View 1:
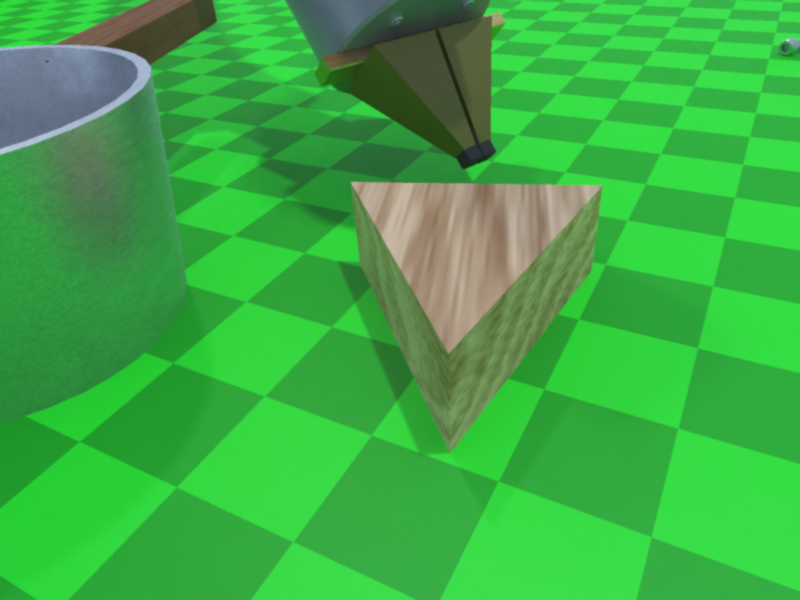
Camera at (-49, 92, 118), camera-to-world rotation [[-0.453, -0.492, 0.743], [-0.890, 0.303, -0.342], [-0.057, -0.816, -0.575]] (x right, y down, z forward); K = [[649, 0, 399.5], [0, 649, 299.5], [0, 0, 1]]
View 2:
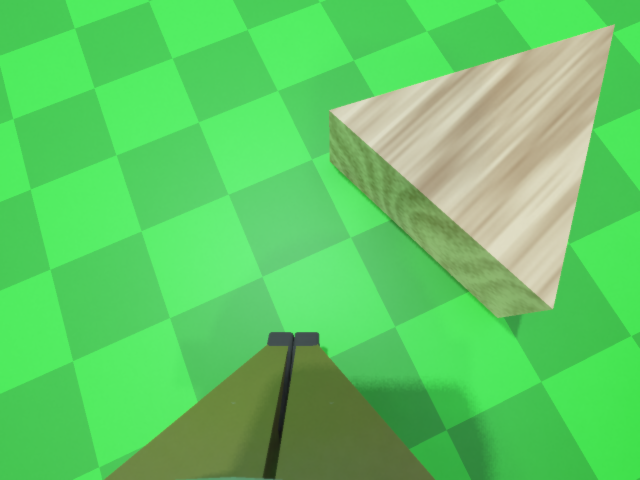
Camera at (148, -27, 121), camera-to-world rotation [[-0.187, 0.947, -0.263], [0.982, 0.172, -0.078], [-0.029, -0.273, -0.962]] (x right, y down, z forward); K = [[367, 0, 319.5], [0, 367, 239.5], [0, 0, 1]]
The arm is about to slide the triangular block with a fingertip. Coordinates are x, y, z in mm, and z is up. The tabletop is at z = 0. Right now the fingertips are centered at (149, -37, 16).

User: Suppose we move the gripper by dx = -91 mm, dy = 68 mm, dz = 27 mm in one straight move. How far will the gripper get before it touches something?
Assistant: About 46 mm

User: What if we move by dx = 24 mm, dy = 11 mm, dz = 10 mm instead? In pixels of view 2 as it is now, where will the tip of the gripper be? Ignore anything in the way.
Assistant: (315, 455)

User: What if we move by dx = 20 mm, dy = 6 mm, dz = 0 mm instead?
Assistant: (300, 421)

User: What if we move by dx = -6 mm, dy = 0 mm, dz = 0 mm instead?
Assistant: (299, 319)
